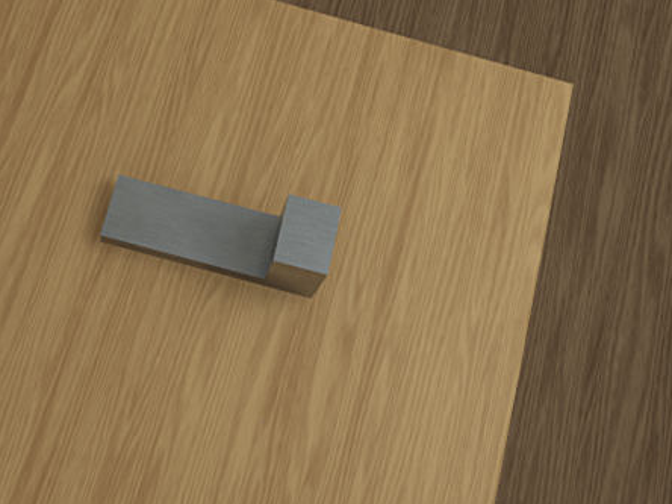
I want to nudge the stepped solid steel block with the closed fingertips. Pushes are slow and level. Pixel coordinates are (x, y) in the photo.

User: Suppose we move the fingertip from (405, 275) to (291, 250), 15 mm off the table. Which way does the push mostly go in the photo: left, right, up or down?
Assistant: left

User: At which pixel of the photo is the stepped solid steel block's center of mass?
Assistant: (247, 238)

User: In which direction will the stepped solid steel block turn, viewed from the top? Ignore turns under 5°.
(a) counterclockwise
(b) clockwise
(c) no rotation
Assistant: c
